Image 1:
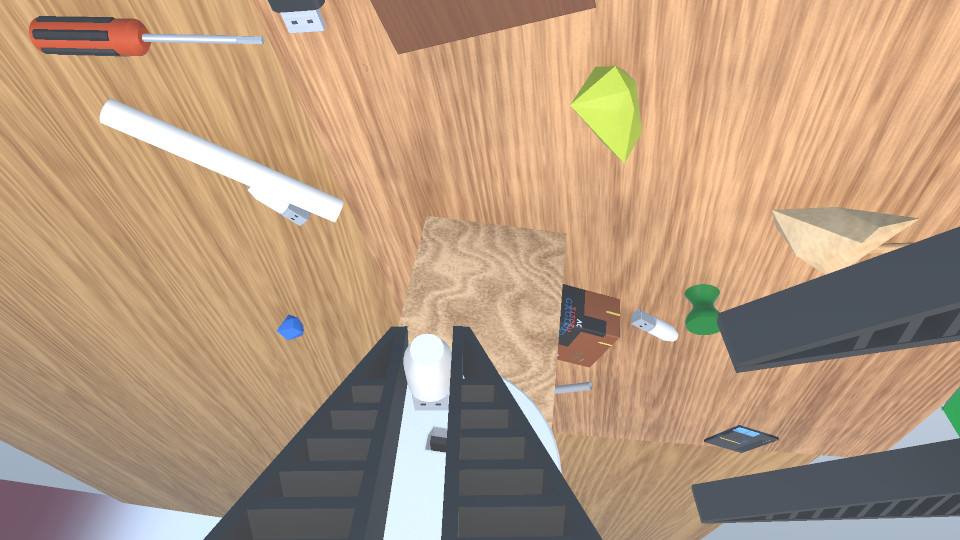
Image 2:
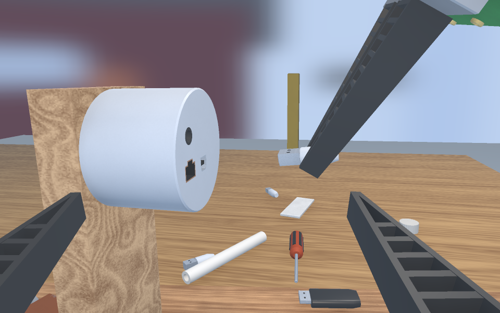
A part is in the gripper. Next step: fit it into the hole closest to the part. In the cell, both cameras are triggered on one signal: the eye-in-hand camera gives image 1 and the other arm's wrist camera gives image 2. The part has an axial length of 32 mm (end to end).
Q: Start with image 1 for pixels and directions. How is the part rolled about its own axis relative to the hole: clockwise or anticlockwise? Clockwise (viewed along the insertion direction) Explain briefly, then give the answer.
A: Across its leading end, its midline runs from (415, 395) to (448, 396)
Matched to the hole, that would run from (415, 393) to (448, 398)
So it's rolled about 9° anticlockwise
=> anticlockwise
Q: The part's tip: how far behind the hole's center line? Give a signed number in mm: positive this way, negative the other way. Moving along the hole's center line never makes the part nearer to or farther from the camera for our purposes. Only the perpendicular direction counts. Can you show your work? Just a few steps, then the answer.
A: Image 1: leading end at (432, 396), hole at (440, 439)
Image 2: leading end at (279, 158), hole at (203, 163)
Let g be the gap along the axis, d the offset away from image 1's camera, and s the offset to the right in image 1
s ≈ -1.0 mm
In image 1 it looks 10.4 mm out along the axis: 0.33 g + 0.94 d + 0.01 s = 10.4
In image 2 it looks 41.8 mm out along the axis: 0.94 g + 0.18 d - 0.3 s = 41.8
Solving: g = 45.1 mm, d = -4.7 mm
=> -4.7
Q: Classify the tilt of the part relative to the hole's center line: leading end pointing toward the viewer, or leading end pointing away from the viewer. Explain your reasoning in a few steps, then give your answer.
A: Leading end at (432, 396)
30 mm back along its center line: (427, 352)
If it were straight, that would be at (425, 336)
The difference has a component of 15.4 px toward the viewer
At about 4.42 px/mm, that's 15.4 / 4.42 = 3.5 mm
Its rear end leans asin(3.5 / 30) = 7° that way, so its leading end points away from the viewer
=> away
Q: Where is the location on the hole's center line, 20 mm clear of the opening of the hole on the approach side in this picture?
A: (438, 415)
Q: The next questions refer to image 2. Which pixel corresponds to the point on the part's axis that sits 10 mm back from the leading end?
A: (297, 156)
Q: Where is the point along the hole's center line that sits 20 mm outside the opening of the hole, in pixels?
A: (236, 164)
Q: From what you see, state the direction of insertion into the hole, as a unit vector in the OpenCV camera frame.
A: [-0.97, -0.03, 0.22]
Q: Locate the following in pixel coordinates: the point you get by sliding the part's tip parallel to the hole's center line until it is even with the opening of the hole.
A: (202, 155)
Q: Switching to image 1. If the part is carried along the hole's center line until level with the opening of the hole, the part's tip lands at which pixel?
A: (438, 454)
